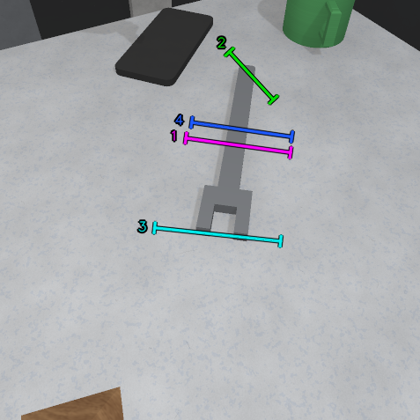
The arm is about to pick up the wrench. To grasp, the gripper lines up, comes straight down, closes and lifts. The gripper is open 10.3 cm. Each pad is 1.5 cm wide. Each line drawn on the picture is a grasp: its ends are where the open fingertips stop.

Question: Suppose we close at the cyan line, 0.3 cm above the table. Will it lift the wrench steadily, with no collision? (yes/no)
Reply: no
